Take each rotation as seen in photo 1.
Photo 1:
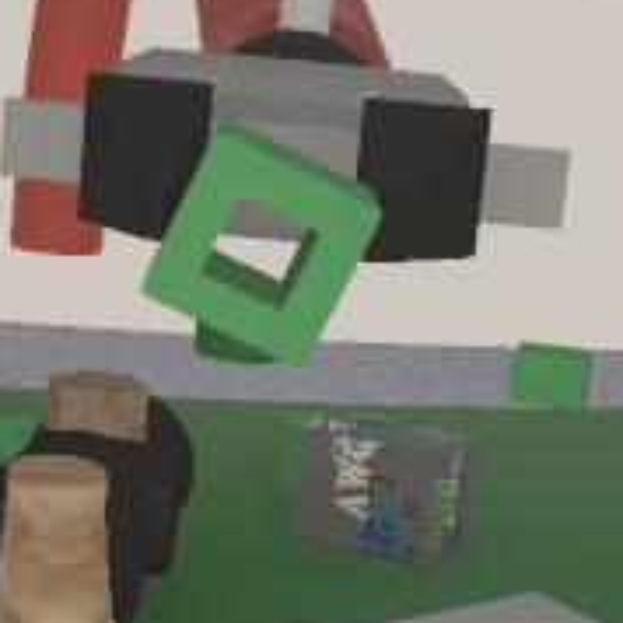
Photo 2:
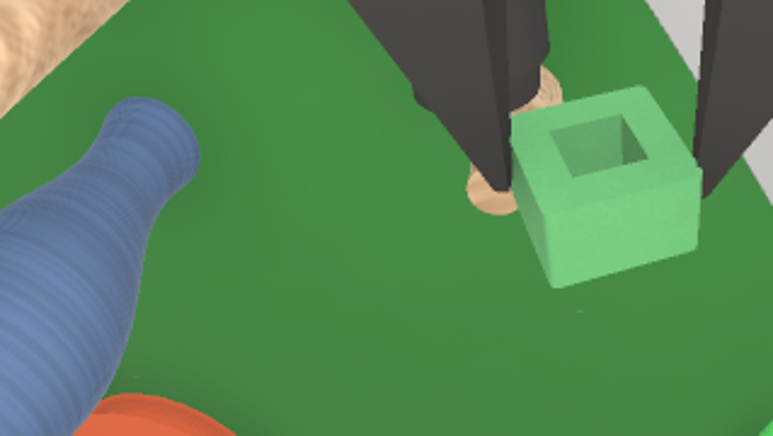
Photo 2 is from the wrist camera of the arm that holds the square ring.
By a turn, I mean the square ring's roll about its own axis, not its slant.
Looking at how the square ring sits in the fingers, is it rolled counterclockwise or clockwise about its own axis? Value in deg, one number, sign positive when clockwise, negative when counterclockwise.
+21
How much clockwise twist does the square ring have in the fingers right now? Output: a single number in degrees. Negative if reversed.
+21
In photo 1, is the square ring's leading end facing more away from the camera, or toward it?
toward
